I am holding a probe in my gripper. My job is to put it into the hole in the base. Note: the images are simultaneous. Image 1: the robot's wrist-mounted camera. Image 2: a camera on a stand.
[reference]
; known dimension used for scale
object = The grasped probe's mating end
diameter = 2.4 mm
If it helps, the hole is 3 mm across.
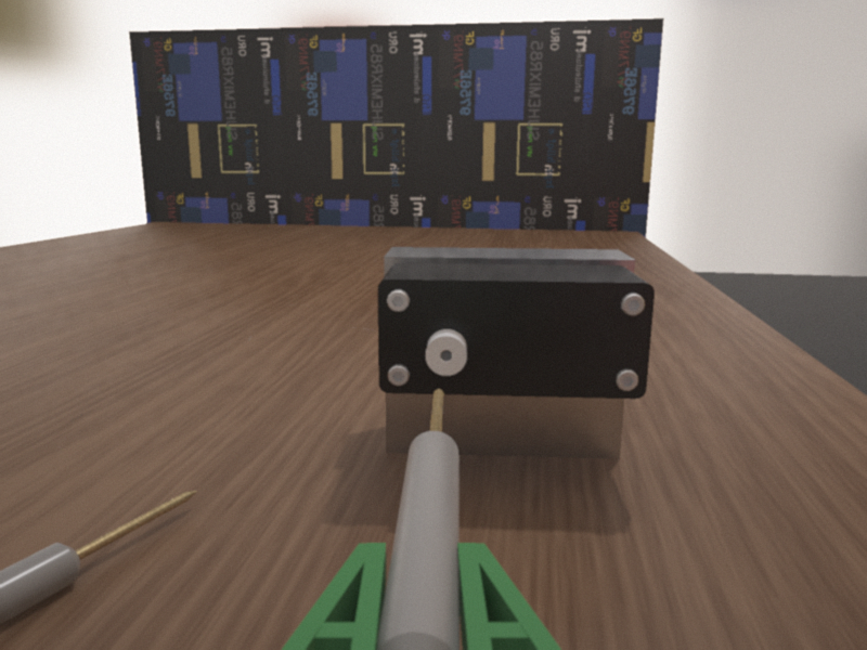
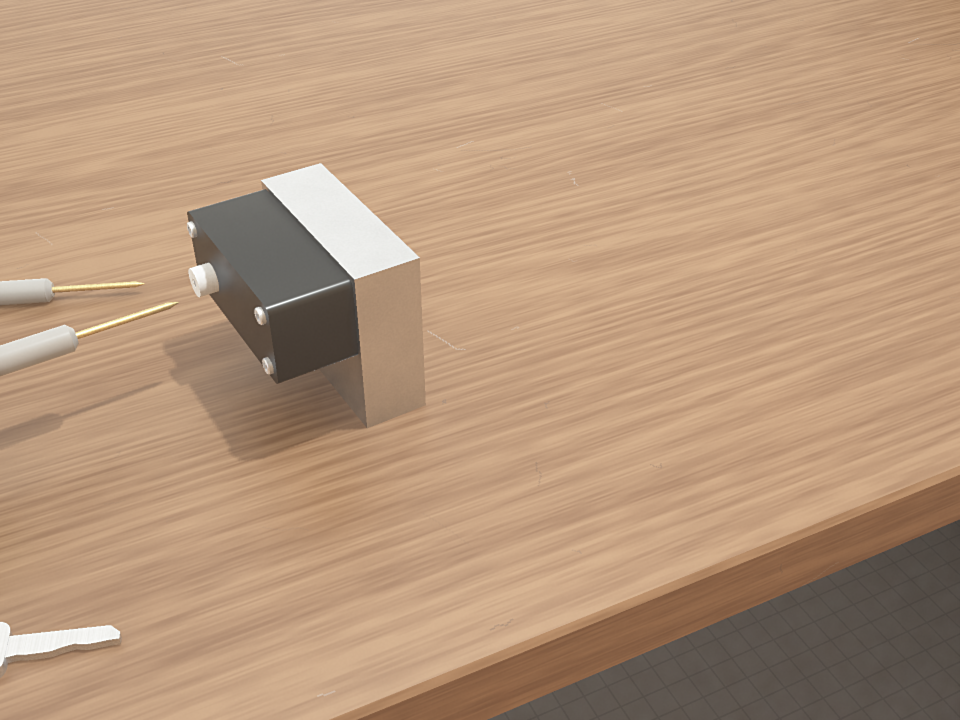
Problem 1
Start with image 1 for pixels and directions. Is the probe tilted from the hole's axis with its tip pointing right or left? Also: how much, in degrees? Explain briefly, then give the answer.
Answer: Tip at (439, 389)
50 mm back along its center line: (431, 481)
If it were straight, that would be at (427, 481)
The difference has a component of 3.7 px right
At about 5.63 px/mm, that's 3.7 / 5.63 = 0.7 mm
Its tail end leans asin(0.7 / 50) = 1° that way, so its tip points left
Final answer: 1° left

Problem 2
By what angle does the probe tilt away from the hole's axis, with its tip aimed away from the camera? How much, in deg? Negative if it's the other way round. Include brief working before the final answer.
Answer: Tip at (439, 389)
50 mm back along its center line: (431, 481)
If it were straight, that would be at (427, 481)
The difference has a component of 0.5 px closer to the camera
At about 5.15 px/mm, that's 0.5 / 5.15 = 0.1 mm
Its tail end leans asin(0.1 / 50) = 0° that way
Final answer: 0

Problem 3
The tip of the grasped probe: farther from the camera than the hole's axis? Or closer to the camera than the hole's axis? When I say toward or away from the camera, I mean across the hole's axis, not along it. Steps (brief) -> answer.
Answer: Image 1: tip at (439, 389), hole at (446, 355)
Image 2: tip at (178, 302), hole at (194, 283)
Let g be the gap along the axis, d the offset away from image 1's camera, and s the offset to the right in image 1
s ≈ -0.8 mm
In image 1 it looks 8.4 mm out along the axis: 0.28 g + 0.96 d + 0.01 s = 8.4
In image 2 it looks 7.3 mm out along the axis: 0.98 g + 0.14 d - 0.16 s = 7.3
Solving: g = 6.3 mm, d = 6.9 mm
Final answer: Farther

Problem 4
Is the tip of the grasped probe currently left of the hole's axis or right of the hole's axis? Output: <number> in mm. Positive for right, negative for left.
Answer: -0.8

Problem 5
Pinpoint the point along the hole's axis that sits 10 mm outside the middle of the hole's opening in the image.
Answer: (444, 367)

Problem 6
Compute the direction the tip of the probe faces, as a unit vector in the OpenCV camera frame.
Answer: [0.04, -0.24, 0.97]

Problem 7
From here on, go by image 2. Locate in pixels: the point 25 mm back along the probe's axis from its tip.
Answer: (109, 325)

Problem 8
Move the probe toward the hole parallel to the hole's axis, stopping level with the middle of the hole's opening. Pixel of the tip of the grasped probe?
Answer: (195, 296)

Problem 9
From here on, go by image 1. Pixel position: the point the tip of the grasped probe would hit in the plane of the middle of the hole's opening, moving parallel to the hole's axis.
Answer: (440, 381)
